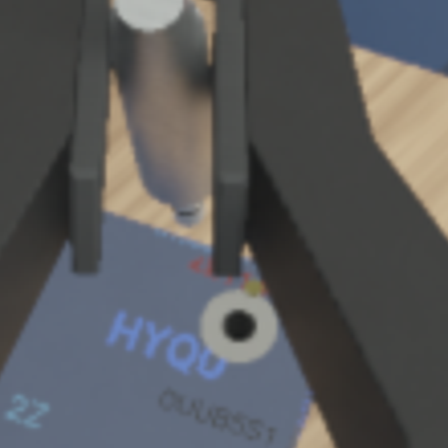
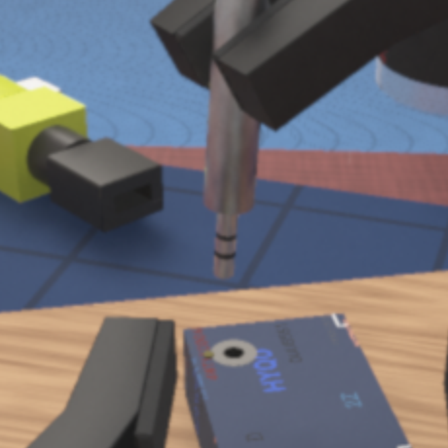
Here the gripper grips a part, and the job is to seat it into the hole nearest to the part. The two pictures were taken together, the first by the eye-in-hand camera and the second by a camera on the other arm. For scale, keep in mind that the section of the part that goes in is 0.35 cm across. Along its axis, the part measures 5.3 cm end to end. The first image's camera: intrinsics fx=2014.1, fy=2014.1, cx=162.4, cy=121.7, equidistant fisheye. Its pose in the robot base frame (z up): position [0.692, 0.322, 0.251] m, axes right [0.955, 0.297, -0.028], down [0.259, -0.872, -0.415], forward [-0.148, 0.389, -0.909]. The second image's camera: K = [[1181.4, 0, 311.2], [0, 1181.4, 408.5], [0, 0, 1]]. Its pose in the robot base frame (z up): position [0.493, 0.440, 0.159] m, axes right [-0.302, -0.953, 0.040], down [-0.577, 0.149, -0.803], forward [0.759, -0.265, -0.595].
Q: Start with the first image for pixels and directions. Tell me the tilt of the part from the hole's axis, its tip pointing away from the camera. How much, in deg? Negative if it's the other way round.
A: 3

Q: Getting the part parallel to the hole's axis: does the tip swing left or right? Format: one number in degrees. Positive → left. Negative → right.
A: 3

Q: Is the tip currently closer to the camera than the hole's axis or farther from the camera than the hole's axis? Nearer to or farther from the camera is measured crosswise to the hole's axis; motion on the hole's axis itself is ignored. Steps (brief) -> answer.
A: The first image: tip at (189, 213), hole at (239, 326)
The second image: tip at (223, 275), hole at (233, 352)
Let g be the gap along the axis, d the offset away from the first image's camera, and s the offset to the right in the first image
s ≈ -5.3 mm
In the first image it looks 11.7 mm out along the axis: 0.32 g + 0.95 d + 0.03 s = 11.7
In the second image it looks 13.3 mm out along the axis: 0.83 g - 0.29 d + 0.47 s = 13.3
Solving: g = 20.9 mm, d = 5.4 mm
Final answer: Farther

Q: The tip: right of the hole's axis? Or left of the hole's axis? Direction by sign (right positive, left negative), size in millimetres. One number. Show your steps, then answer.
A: Tip at (189, 213), hole at (239, 326)
Gap along the axis ≈ 21.0 mm
Pushed straight in, it lands at (192, 281)
Its miss has a component of 46.5 px left
Scale that way ≈ 8.79 px/mm
Offset = 46.5 / 8.79 = 5.3 mm
Final answer: -5.3
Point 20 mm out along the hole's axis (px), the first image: (240, 264)
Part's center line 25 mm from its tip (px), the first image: (173, 125)
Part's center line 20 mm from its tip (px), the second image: (231, 169)
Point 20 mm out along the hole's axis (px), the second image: (233, 259)
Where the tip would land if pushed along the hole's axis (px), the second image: (223, 375)

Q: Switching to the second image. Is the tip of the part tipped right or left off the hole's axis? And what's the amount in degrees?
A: 4° left
